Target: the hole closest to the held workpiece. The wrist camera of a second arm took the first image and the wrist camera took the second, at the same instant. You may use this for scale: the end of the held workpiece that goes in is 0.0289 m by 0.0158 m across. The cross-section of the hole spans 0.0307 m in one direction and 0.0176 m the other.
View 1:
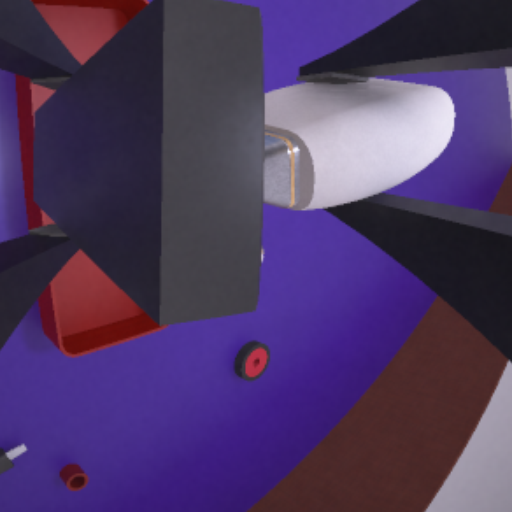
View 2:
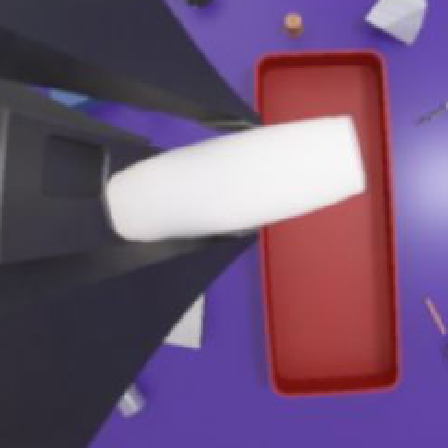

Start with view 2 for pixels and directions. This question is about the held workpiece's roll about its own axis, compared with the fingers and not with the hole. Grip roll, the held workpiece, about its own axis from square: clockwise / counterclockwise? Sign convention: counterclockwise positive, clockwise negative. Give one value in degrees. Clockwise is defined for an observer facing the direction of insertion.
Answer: 9

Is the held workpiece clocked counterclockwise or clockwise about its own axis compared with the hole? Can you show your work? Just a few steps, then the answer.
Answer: Across its leading end, its midline runs from (118, 184) to (128, 222)
Matched to the hole, that would run from (120, 184) to (126, 222)
So it's rolled about 13° counterclockwise
Answer: counterclockwise

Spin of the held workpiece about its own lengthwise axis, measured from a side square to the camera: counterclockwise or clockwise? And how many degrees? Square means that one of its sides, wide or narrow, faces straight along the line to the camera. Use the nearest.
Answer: counterclockwise, 4°

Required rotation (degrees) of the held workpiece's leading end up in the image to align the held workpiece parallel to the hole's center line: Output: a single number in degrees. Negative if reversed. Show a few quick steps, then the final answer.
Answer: Leading end at (123, 203)
50 mm back along its center line: (276, 168)
If it were straight, that would be at (277, 215)
The difference has a component of 47.0 px up in the image
At about 3.69 px/mm, that's 47.0 / 3.69 = 12.7 mm
Its tail end leans asin(12.7 / 50) = 15° that way, so its leading end points down in the image
Answer: 15

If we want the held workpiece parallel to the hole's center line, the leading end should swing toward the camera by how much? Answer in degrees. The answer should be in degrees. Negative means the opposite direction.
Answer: -4

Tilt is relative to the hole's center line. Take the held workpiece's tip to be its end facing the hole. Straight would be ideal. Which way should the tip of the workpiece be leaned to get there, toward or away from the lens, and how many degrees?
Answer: Away from the lens, 4°

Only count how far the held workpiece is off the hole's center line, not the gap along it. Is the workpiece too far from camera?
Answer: Yes

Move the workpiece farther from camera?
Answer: No
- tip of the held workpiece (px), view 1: (232, 166)
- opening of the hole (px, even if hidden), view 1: (175, 119)
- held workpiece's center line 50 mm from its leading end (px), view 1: (366, 123)
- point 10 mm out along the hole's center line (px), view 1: (218, 121)
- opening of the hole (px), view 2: (77, 168)
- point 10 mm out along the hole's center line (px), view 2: (101, 169)
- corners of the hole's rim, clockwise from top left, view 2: (47, 133), (108, 147), (104, 198), (42, 194)
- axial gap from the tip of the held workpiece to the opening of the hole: 16.4 mm
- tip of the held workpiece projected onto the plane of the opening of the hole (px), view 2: (83, 200)
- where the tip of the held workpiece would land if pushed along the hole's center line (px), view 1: (166, 166)

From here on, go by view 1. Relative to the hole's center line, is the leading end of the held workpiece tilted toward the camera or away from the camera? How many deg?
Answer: toward, 4°
